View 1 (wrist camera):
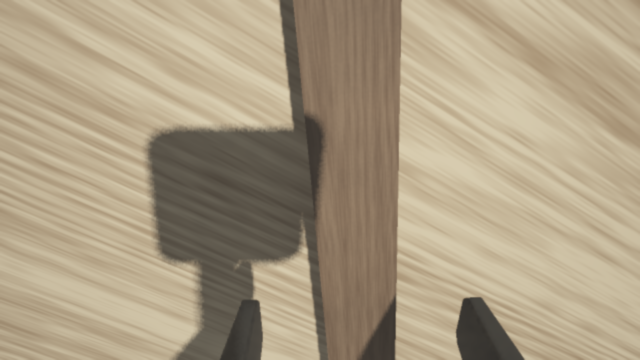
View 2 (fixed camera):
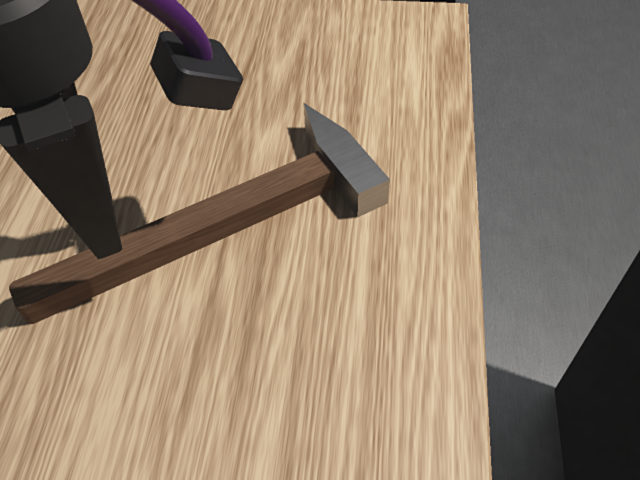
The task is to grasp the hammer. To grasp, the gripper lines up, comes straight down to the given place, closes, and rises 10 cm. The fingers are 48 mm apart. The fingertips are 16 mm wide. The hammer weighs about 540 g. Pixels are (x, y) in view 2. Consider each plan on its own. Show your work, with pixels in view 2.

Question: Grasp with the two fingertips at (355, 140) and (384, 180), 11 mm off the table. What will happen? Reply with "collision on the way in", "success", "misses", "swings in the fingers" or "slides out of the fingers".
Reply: Way in: a finger hits the hammer at (378, 170).
Answer: collision on the way in

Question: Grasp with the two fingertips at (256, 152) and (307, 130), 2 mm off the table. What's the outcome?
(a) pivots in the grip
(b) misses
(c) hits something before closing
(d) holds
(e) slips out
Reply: Way in: a finger hits the hammer at (311, 111).
Answer: c
